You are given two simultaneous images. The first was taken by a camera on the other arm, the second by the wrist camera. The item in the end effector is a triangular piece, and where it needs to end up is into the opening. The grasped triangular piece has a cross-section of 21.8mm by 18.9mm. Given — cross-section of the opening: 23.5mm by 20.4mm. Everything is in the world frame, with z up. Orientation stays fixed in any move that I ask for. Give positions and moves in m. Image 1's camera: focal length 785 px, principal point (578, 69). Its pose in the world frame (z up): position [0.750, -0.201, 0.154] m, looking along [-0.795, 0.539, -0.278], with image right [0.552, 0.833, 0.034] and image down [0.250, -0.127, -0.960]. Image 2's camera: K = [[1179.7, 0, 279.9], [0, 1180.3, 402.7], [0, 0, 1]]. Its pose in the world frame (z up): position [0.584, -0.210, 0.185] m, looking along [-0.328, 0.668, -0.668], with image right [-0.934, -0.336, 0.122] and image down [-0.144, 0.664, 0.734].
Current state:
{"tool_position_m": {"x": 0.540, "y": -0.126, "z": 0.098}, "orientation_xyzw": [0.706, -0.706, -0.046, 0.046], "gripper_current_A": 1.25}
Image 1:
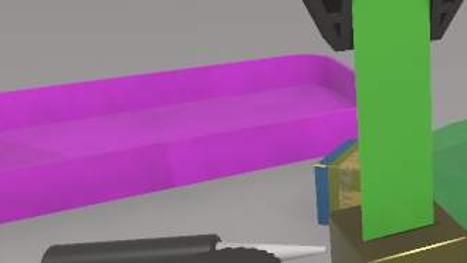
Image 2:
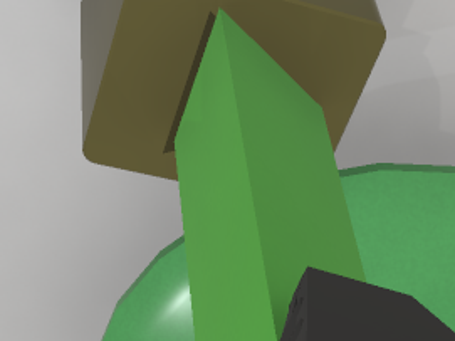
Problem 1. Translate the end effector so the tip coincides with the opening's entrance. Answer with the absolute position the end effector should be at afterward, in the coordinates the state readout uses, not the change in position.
{"x": 0.541, "y": -0.124, "z": 0.098}
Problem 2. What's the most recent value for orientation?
[0.706, -0.706, -0.046, 0.046]
